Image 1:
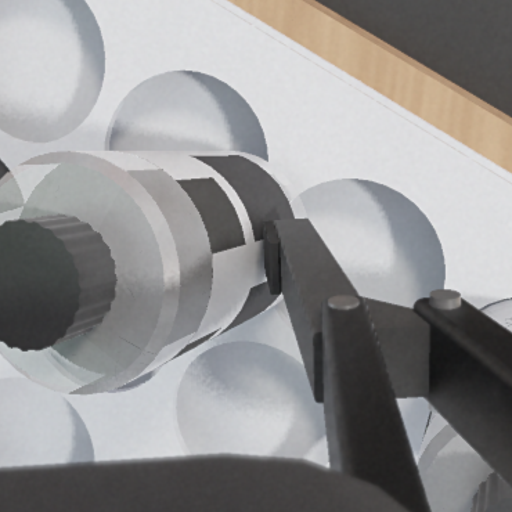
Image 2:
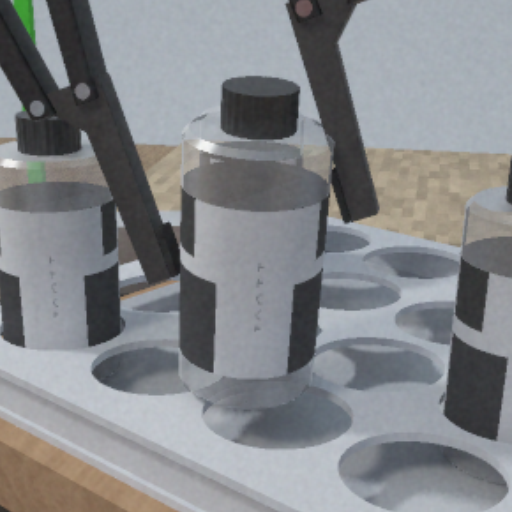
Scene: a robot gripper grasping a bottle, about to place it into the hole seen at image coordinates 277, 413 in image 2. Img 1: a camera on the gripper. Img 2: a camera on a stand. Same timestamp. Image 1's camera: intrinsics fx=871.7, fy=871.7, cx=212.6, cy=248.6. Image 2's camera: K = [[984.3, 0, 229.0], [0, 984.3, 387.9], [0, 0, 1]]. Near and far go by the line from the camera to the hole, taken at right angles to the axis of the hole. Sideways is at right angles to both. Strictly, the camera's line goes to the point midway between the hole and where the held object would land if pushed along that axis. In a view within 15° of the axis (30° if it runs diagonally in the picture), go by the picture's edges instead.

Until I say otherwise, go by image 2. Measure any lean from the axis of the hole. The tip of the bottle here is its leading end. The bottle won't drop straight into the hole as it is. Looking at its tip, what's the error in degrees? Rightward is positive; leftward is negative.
-2°
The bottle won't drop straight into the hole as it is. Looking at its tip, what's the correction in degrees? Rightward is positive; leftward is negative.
+2°
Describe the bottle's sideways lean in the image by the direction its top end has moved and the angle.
Right, 2°
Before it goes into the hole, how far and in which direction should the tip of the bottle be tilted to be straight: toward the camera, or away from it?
6° toward the camera
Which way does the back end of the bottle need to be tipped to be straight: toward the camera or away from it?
The back end needs to be tipped away from the camera.
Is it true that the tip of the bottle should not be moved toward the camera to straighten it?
No
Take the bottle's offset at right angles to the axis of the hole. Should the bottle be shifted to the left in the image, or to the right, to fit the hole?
It should be shifted to the right.
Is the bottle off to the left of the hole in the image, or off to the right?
It's off to the left.
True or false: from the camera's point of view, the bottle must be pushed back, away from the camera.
False
